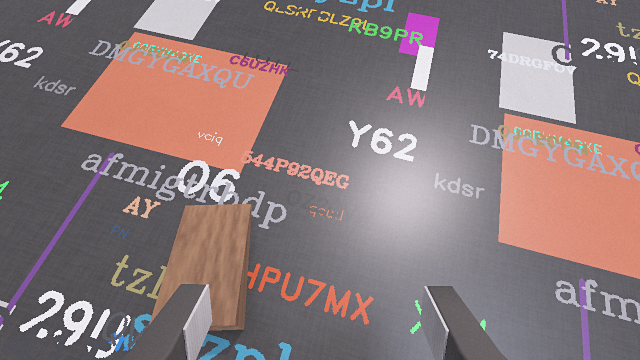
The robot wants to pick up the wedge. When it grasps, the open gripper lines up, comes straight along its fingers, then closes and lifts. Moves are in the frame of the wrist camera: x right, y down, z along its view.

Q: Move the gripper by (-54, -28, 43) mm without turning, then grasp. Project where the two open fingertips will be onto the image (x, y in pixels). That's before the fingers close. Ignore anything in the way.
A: (124, 211) and (281, 213)

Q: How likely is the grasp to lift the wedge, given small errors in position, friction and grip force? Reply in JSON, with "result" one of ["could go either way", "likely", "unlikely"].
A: {"result": "unlikely"}

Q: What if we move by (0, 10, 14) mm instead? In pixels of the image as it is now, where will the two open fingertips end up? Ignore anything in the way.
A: (222, 314) and (411, 316)

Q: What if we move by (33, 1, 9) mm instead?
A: (305, 298) and (502, 299)
